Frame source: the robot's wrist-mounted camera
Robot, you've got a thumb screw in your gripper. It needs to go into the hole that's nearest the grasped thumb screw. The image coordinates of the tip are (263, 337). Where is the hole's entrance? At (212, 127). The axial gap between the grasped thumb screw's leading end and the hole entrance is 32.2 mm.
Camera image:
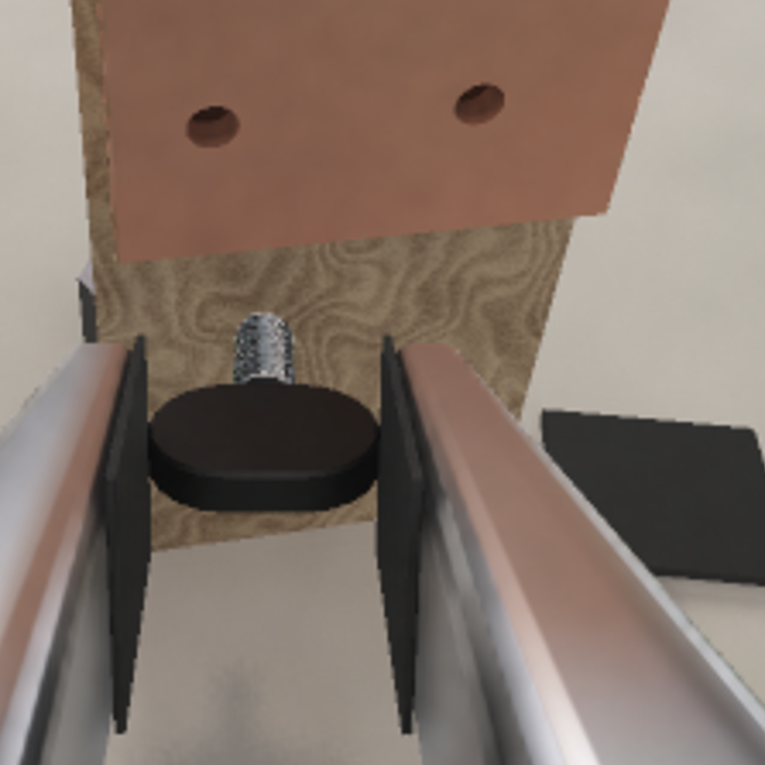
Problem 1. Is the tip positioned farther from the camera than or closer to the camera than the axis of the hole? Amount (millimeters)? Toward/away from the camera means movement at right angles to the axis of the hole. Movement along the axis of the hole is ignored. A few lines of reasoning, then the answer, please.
Tip at (263, 337), hole at (212, 127)
Gap along the axis ≈ 32.2 mm
Pushed straight in, it lands at (212, 102)
Its miss has a component of 24.9 px closer to the camera
Scale that way ≈ 7.04 px/mm
Offset = 24.9 / 7.04 = 3.5 mm
Answer: 3.5 mm closer
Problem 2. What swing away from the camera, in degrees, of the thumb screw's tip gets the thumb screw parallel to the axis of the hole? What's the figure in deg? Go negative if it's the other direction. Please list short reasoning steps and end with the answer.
If it were straight, the thumb screw would be seen about 51° from end-on
It's seen about 28° from end-on
Its tail end leans 51 - 28 = 23° closer to the camera, so its tip points farther from the camera
Answer: -23
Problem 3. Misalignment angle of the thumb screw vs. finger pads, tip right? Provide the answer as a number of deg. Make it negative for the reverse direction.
0
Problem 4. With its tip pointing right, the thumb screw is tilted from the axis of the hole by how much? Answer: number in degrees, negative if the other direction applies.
6
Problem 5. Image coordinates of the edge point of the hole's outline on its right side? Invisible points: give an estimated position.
(239, 121)
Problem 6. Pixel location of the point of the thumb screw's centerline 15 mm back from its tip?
(263, 438)
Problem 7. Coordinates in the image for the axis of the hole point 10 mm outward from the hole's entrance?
(226, 190)
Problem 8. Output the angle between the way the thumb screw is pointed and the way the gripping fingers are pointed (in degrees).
0
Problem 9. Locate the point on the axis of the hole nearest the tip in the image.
(263, 364)
